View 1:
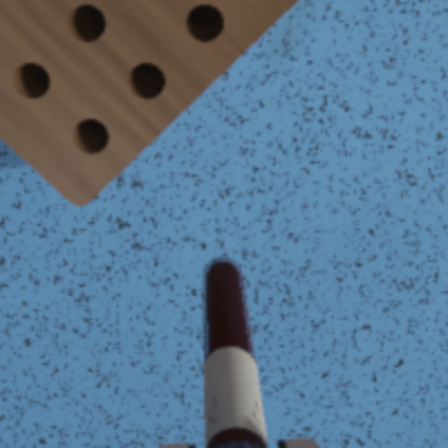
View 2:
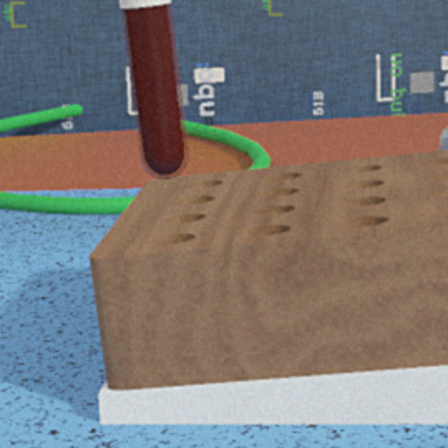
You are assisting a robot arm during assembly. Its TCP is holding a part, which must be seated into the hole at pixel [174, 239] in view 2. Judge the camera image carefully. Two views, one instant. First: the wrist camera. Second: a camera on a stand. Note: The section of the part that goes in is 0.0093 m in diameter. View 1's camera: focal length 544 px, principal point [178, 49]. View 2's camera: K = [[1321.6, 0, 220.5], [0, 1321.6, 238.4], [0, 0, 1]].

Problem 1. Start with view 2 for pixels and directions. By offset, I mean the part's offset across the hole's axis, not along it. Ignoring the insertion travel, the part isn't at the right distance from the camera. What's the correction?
Move it farther from the camera.

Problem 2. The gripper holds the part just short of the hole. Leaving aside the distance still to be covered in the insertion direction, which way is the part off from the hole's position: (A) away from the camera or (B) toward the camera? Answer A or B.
B

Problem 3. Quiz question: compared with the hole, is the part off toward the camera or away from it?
Toward it
